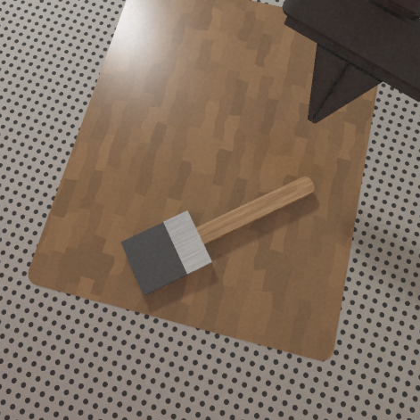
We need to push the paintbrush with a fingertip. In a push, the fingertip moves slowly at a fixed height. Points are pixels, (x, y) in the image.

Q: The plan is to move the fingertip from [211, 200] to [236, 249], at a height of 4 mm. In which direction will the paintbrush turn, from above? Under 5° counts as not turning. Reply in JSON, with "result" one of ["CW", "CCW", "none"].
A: {"result": "CW"}
